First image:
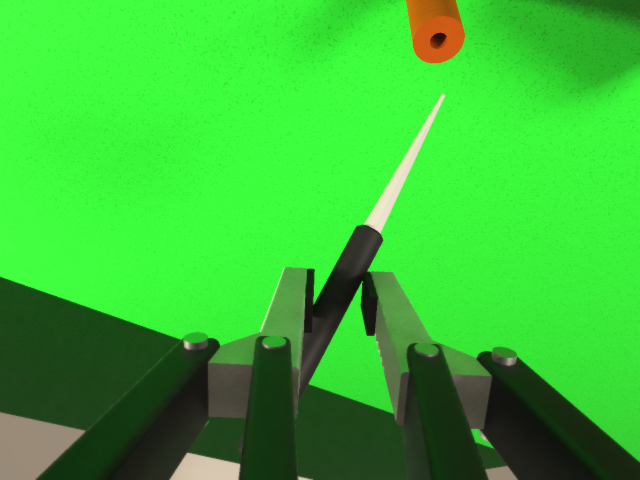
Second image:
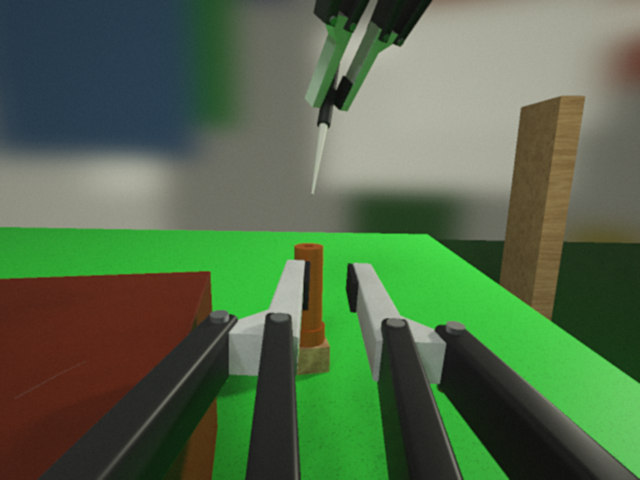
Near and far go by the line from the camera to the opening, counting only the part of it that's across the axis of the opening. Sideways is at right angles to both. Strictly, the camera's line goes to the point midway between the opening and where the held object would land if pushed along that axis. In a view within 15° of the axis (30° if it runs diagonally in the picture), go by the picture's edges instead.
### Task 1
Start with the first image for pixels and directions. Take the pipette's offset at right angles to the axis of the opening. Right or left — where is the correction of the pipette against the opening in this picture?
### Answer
Right
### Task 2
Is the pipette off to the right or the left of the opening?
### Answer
It's off to the left.
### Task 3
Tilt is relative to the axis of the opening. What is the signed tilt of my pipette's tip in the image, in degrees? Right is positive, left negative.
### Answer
32°
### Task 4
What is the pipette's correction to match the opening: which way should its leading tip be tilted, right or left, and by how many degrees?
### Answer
Left, 32 degrees
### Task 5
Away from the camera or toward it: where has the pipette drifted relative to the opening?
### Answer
Toward it
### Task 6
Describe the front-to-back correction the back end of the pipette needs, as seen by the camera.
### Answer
Leaning toward the camera
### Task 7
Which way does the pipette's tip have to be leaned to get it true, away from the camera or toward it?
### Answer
Away
